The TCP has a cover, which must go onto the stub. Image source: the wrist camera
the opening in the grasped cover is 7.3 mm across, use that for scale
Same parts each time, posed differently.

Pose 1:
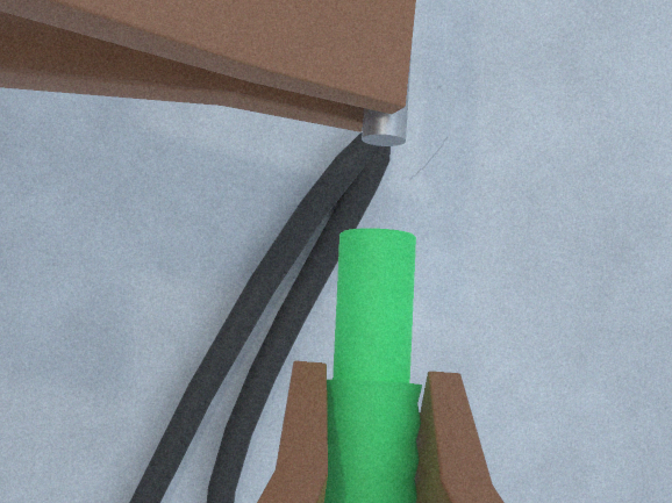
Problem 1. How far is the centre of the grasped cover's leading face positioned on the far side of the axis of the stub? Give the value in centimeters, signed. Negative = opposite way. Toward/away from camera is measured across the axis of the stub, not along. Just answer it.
-0.14
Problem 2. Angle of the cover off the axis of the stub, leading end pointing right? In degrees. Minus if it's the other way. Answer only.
-1.1
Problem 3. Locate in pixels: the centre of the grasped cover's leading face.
(377,234)
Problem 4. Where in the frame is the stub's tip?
(383,140)
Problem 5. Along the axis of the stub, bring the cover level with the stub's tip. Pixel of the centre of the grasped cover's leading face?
(384,137)

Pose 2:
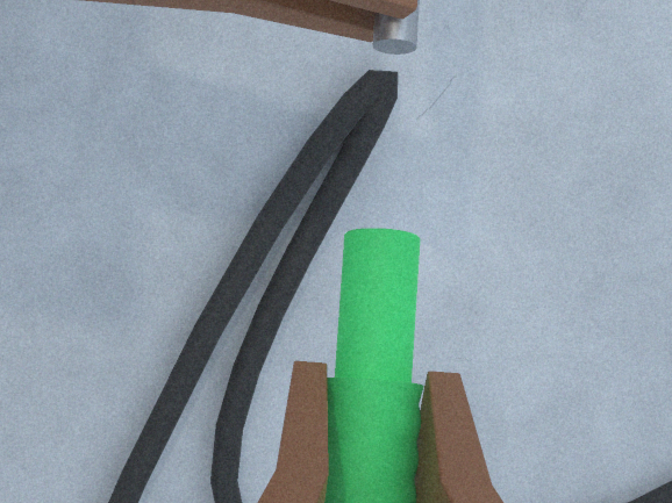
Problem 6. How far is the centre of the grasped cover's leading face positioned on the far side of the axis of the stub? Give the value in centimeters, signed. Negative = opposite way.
0.00
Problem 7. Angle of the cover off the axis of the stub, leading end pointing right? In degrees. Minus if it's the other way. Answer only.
0.0
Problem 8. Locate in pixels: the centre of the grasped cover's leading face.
(382,235)
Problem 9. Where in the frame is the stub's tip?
(394,46)
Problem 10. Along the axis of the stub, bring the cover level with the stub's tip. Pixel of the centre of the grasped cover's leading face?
(394,46)

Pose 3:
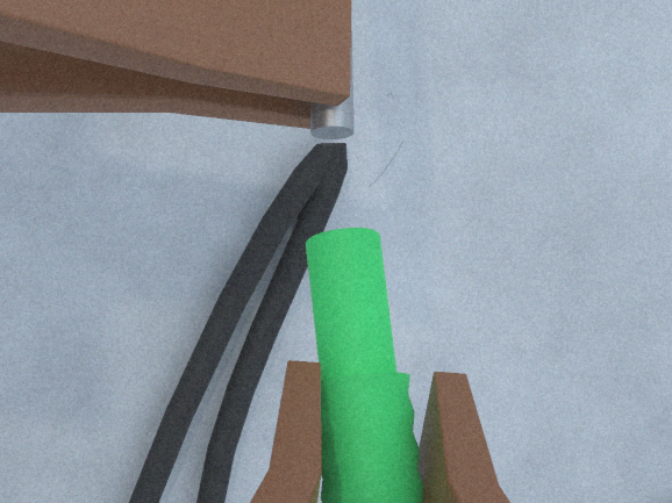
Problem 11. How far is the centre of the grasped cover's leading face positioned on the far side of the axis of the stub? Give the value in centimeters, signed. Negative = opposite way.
0.01
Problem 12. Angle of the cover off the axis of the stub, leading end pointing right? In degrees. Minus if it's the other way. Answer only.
-5.2
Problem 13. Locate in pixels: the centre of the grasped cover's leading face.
(342,237)
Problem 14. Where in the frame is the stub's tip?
(332,133)
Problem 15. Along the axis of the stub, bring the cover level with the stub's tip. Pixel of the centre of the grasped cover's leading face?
(340,133)
